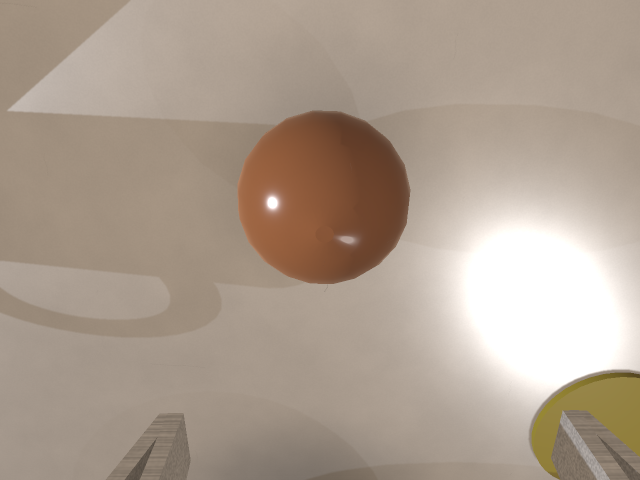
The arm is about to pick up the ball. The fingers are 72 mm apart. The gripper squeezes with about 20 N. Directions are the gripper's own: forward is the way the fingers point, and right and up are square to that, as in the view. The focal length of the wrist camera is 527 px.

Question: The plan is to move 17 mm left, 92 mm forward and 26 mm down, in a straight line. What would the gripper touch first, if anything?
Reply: Nothing
